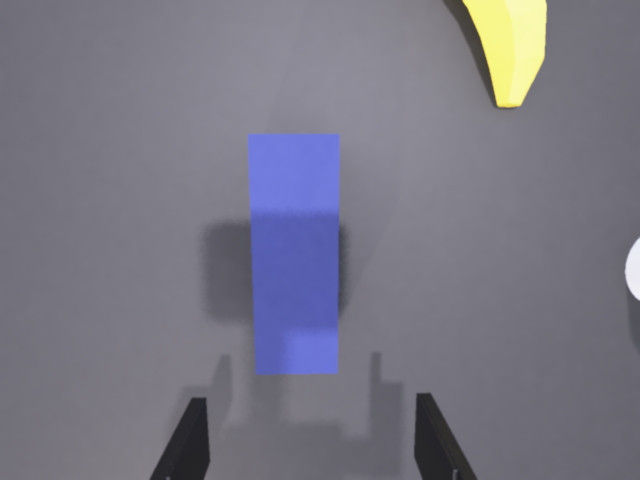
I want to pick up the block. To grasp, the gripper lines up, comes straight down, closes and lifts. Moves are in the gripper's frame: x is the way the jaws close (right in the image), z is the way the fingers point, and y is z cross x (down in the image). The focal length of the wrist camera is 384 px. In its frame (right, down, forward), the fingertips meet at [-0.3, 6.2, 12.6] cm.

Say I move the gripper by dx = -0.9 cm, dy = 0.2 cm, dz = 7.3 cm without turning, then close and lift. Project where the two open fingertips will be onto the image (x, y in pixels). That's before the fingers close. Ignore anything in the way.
[227, 338] and [358, 336]

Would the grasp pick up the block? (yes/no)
yes
